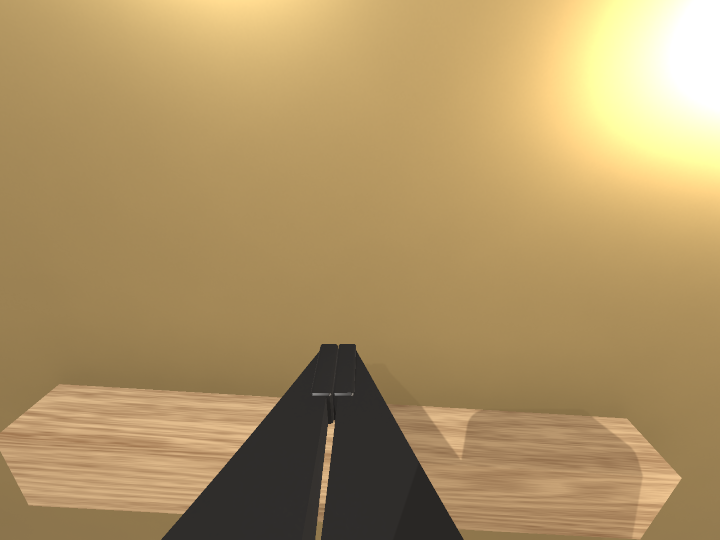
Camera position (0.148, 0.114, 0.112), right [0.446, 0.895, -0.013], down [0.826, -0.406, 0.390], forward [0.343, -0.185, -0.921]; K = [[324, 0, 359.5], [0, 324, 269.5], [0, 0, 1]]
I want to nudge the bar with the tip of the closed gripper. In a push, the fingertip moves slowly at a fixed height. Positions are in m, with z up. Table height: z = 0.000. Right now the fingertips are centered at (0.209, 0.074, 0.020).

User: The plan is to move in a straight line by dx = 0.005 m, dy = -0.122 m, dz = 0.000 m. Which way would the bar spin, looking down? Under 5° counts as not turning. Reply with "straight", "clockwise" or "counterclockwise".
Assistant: counterclockwise
